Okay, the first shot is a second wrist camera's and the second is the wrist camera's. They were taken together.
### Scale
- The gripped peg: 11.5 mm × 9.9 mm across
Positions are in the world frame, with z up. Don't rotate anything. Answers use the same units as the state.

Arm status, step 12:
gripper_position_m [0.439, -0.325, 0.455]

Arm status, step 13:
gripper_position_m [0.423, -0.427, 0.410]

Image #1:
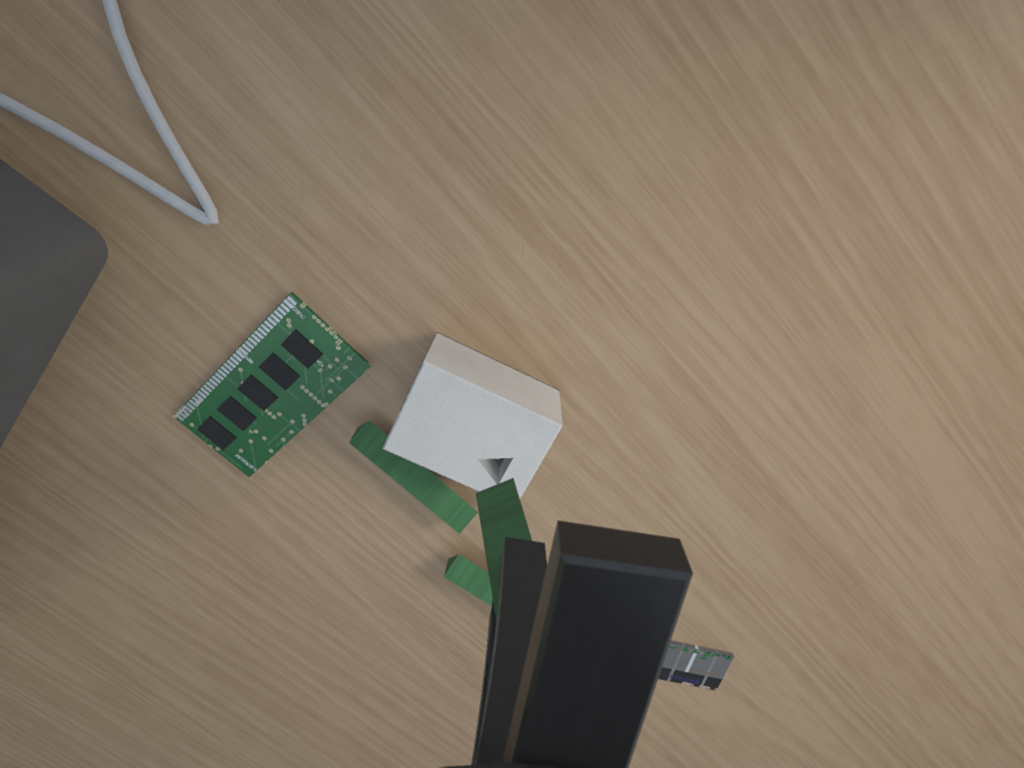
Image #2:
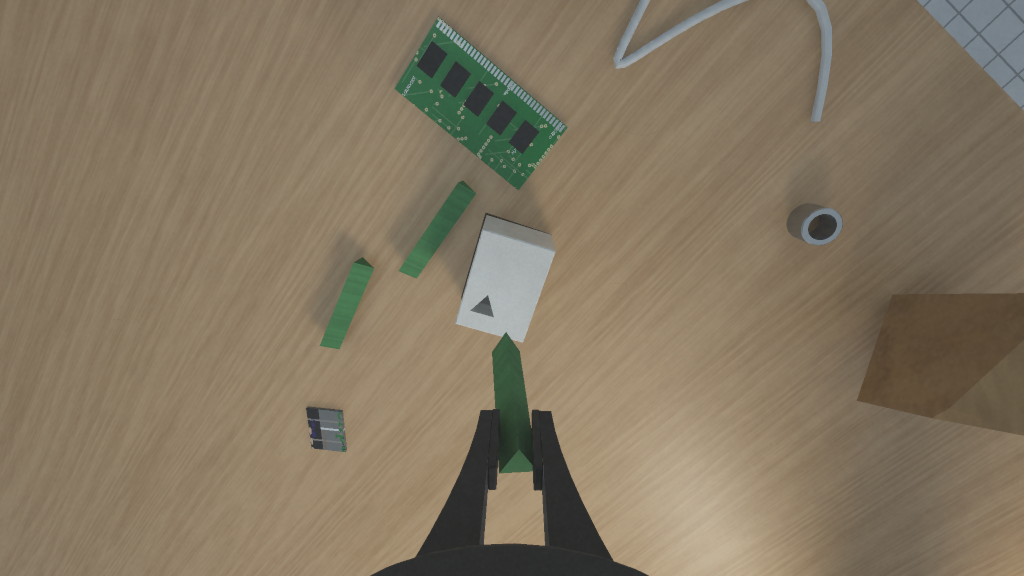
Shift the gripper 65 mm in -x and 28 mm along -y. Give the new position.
[0.358, -0.455, 0.410]
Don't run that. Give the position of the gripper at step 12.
[0.439, -0.325, 0.455]
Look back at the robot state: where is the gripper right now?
[0.423, -0.427, 0.410]
